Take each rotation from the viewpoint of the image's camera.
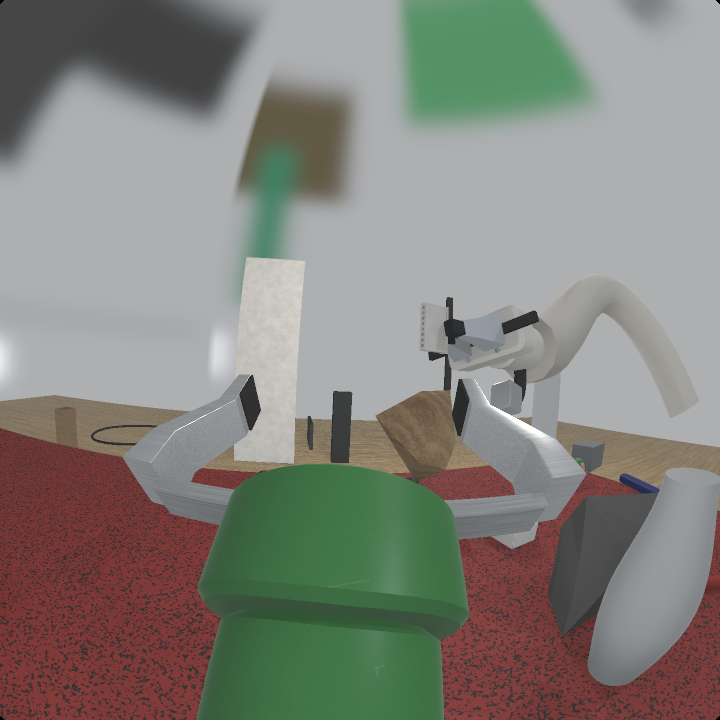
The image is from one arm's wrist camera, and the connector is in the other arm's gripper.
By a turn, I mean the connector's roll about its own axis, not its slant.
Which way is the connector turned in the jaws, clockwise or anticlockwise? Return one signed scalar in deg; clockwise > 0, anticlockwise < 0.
14.4

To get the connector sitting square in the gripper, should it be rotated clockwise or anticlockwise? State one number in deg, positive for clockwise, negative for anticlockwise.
-14.4
